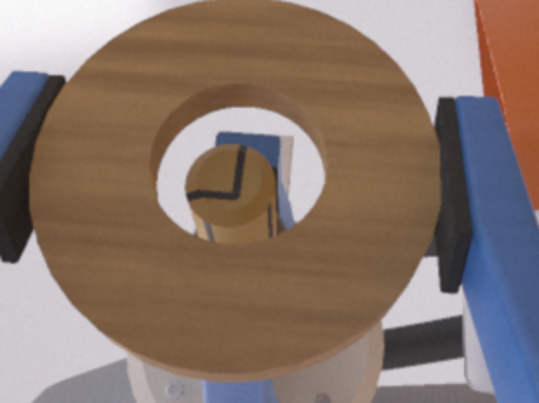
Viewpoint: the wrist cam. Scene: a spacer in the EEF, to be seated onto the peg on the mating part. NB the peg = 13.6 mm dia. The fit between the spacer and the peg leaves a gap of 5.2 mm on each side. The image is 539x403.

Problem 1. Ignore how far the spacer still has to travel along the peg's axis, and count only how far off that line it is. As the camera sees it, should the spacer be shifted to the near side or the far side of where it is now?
the far side
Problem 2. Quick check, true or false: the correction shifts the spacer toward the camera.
False
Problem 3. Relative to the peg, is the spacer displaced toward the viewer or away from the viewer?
Toward the viewer
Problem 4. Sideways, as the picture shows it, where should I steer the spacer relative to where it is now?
Further left
